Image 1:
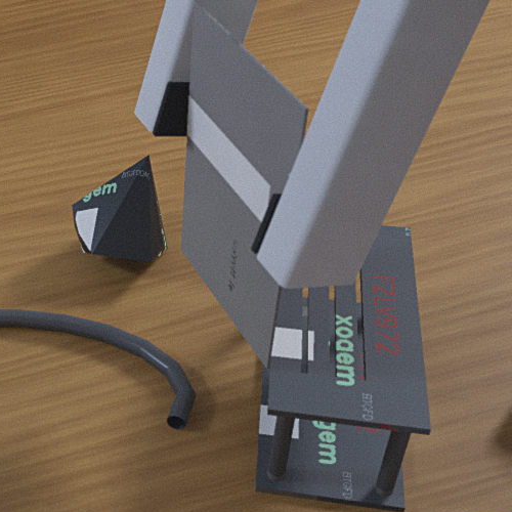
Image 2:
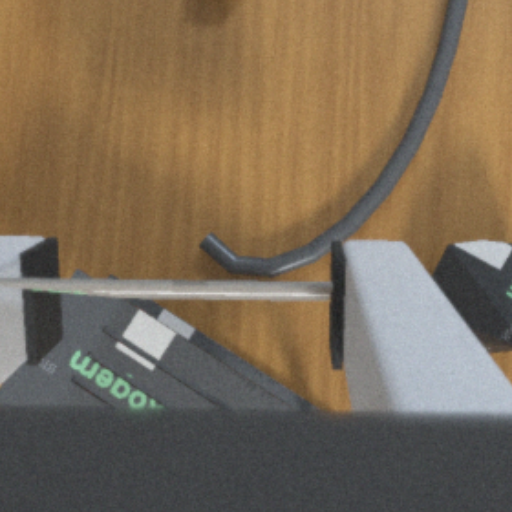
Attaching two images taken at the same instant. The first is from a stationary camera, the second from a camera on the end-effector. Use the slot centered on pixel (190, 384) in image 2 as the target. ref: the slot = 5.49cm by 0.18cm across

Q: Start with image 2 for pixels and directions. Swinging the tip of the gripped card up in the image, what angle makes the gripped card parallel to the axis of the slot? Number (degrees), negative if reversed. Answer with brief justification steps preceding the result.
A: Tip at (225, 298)
50 mm back along its center line: (191, 291)
If it were straight, that would be at (197, 295)
The difference has a component of 4.2 px up in the image
At about 5.12 px/mm, that's 4.2 / 5.12 = 0.8 mm
Its tail end leans asin(0.8 / 50) = 1° that way, so its tip points down in the image
So: 1
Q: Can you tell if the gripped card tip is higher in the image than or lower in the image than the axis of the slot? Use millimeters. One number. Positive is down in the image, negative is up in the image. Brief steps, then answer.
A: Tip at (225, 298), slot at (190, 384)
Gap along the axis ≈ 0.8 mm
Pushed straight in, it lands at (225, 298)
Its miss has a component of 86.8 px up in the image
Scale that way ≈ 3.82 px/mm
Offset = 86.8 / 3.82 = 22.7 mm
So: -22.7
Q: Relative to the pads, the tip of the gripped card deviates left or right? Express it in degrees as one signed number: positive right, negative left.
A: 2
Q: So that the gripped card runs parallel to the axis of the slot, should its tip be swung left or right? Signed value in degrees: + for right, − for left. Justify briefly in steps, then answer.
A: Tip at (225, 298)
50 mm back along its center line: (191, 291)
If it were straight, that would be at (197, 295)
The difference has a component of 5.8 px left
At about 5.09 px/mm, that's 5.8 / 5.09 = 1.1 mm
Its tail end leans asin(1.1 / 50) = 1° that way, so its tip points right
So: -1
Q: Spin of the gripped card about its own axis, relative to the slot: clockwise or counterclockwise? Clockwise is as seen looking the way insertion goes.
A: Counterclockwise
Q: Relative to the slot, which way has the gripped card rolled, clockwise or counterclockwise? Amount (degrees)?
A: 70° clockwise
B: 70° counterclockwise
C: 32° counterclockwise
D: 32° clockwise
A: C
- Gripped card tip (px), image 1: (222, 305)
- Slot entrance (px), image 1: (305, 305)
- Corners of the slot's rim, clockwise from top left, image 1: (303, 247), (309, 248), (307, 372), (301, 371)
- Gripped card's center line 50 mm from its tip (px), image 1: (235, 171)
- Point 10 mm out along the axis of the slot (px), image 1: (310, 280)
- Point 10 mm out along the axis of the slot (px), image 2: (184, 389)
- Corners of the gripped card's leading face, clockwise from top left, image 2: (128, 294), (322, 297), (322, 301), (128, 298)
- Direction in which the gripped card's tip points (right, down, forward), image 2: [0.05, 0.08, 1.00]
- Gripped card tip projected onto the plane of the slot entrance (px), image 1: (222, 307)
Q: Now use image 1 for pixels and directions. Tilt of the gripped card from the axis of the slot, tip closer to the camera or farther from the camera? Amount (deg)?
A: Farther, 2°
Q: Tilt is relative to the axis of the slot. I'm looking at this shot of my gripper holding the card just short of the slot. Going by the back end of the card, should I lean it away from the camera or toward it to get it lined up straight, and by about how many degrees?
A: Away from the camera, 2°
